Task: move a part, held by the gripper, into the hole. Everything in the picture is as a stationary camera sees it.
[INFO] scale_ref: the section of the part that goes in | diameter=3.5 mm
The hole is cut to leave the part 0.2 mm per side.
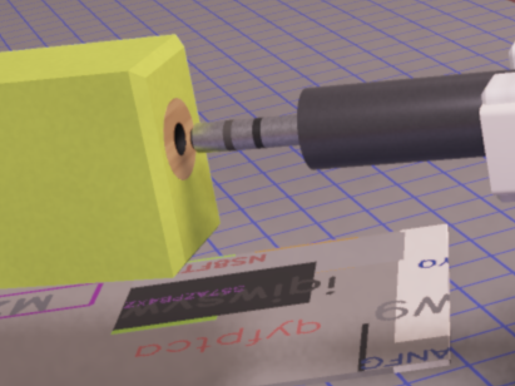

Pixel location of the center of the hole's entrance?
[179, 139]
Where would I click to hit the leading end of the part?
[193, 138]
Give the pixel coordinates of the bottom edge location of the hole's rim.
[181, 156]
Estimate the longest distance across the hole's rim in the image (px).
34
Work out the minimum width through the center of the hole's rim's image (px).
13
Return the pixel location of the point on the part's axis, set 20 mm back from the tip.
[361, 124]
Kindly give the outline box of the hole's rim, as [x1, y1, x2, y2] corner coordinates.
[173, 122, 186, 156]
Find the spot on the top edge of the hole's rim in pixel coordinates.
[178, 122]
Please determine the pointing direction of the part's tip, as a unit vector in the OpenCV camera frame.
[-0.96, 0.06, 0.25]
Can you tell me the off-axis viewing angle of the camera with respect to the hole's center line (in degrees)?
68
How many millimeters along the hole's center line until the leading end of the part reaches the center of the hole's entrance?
1.8 mm
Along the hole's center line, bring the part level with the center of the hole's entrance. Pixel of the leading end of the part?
[179, 139]
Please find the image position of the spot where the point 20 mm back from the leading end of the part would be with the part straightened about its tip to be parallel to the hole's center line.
[361, 124]
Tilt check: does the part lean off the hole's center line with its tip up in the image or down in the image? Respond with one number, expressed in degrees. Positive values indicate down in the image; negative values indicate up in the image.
0
